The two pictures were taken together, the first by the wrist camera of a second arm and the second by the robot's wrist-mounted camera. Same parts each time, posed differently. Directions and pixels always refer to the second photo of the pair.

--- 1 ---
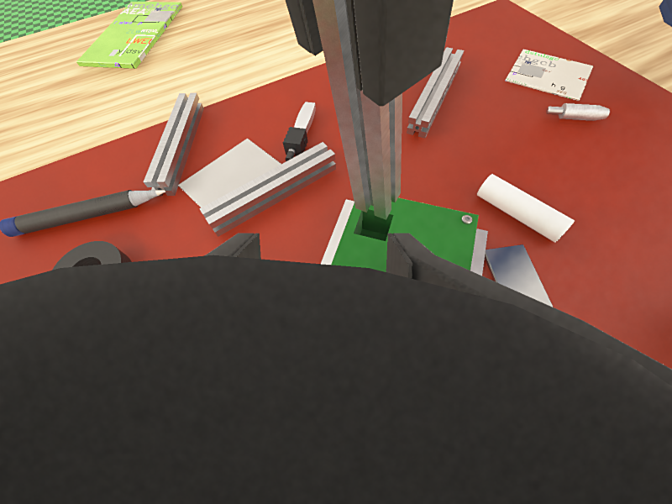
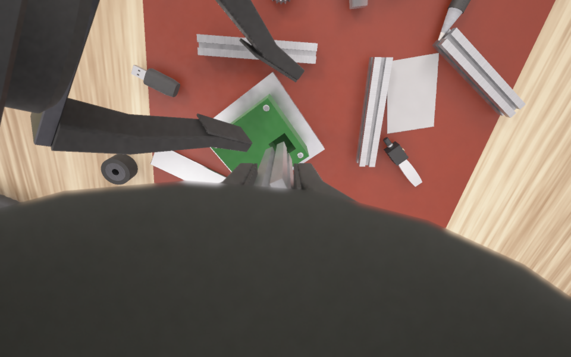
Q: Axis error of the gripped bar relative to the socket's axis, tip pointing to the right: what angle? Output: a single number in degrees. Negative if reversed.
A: 0
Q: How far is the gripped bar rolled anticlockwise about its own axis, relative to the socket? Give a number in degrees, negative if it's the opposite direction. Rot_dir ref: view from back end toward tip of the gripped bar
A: -11
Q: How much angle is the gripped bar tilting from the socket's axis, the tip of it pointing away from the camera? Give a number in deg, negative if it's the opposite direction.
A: 8
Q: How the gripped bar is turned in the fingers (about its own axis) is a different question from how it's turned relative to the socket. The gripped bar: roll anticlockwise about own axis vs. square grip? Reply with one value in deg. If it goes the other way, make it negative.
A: 24
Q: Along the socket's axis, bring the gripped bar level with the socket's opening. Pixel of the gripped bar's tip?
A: [279, 145]
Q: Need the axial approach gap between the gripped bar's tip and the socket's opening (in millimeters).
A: 22.0

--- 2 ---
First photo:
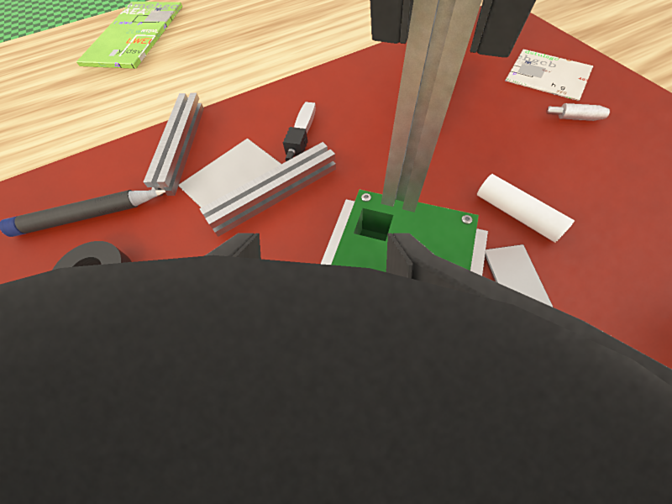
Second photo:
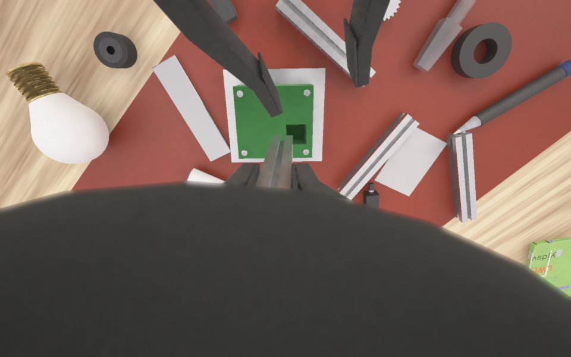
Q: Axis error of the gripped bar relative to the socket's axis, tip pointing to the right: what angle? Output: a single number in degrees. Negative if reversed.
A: 2
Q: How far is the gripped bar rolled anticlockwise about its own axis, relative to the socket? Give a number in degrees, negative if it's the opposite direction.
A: -1
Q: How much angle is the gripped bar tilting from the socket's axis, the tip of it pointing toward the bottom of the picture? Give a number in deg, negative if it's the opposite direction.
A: -1
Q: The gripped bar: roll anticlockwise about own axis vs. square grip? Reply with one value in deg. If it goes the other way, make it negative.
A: 0
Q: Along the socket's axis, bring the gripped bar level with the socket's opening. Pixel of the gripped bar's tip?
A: [283, 137]
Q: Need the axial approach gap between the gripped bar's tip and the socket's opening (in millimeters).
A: 23.7

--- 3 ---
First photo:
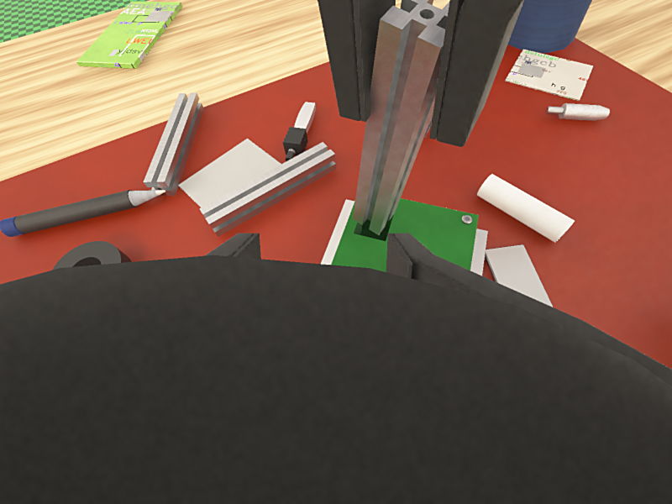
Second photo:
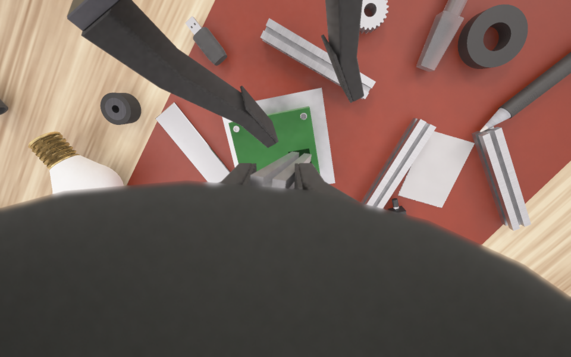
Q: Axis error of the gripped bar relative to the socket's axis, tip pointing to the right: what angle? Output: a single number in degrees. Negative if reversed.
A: 8
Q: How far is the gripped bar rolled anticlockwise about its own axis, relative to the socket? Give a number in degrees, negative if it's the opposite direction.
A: -17
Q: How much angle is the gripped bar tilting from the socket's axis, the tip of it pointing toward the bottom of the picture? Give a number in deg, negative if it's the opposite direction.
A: 5
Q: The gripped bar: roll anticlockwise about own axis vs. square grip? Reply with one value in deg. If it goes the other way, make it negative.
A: -7
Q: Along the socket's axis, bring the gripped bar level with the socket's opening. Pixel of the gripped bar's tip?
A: [300, 160]
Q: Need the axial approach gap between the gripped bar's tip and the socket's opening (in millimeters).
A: 7.0

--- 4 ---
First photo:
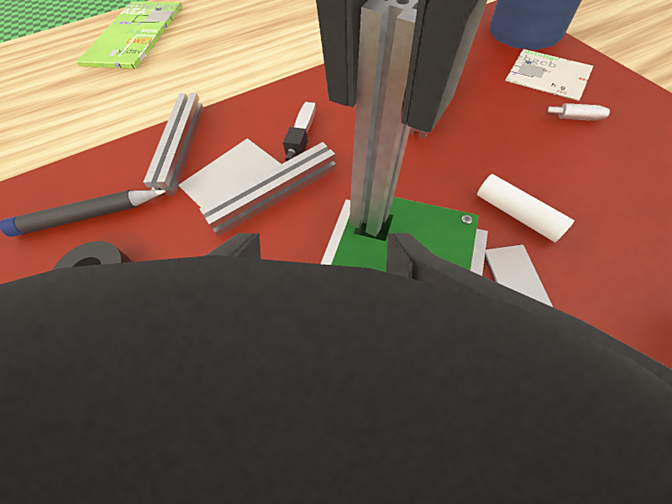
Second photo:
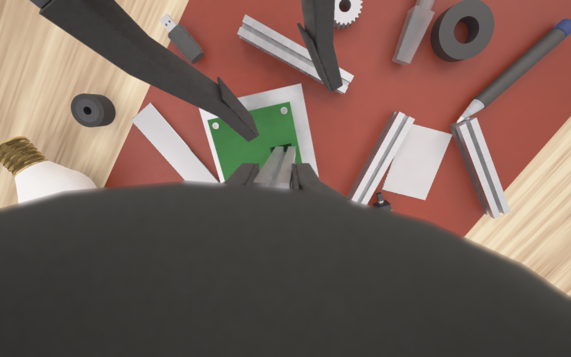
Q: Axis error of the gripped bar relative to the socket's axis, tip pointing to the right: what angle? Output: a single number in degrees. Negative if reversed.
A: 3
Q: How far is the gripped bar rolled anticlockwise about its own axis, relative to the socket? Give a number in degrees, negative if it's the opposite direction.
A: -12
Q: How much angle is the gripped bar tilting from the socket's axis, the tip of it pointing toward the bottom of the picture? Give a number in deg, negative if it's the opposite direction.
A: 0
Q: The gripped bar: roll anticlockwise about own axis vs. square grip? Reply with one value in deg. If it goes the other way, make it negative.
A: 0
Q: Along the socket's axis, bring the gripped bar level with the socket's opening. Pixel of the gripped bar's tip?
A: [285, 155]
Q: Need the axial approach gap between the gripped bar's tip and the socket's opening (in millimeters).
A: 3.1
